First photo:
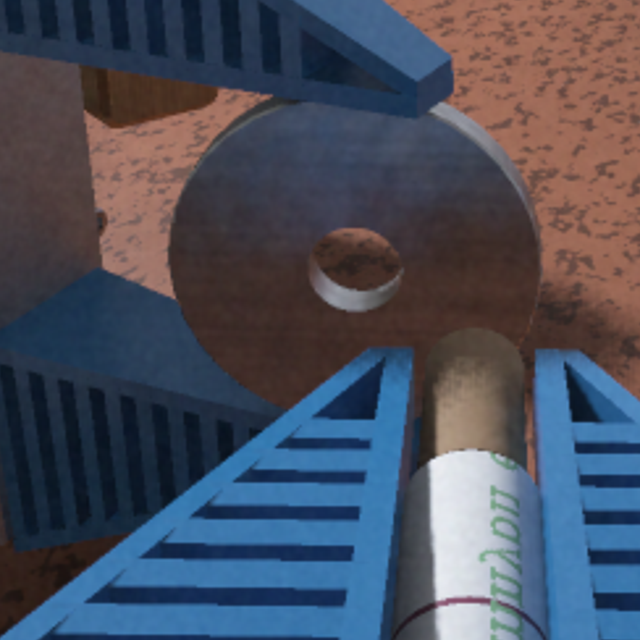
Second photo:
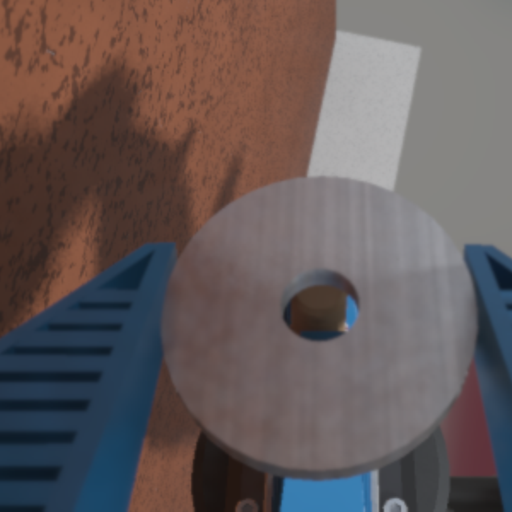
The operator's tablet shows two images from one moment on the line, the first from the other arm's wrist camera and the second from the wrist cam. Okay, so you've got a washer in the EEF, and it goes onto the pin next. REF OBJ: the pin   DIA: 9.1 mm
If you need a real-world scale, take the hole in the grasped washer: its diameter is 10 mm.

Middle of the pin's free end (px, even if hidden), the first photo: (474, 364)
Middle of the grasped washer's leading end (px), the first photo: (354, 270)
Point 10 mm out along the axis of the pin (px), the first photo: (475, 306)
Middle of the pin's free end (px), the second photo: (319, 286)
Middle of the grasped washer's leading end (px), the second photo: (320, 319)
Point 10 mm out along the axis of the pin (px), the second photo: (319, 255)
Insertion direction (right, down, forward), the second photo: [-0.03, 0.64, 0.77]
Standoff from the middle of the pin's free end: 16.3 mm
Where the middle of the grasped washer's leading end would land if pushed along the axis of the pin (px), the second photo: (319, 367)
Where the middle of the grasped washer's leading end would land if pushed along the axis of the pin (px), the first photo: (337, 360)

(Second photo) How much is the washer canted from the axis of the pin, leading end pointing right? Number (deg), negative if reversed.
1

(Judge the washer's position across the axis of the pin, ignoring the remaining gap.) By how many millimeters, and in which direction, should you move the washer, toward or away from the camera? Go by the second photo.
12.8 mm away from the camera

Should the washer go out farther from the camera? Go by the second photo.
Yes

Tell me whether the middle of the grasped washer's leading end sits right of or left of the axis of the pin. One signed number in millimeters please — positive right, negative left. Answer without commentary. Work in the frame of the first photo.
-12.8

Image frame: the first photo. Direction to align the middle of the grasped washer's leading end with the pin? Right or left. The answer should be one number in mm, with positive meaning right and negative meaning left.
12.8
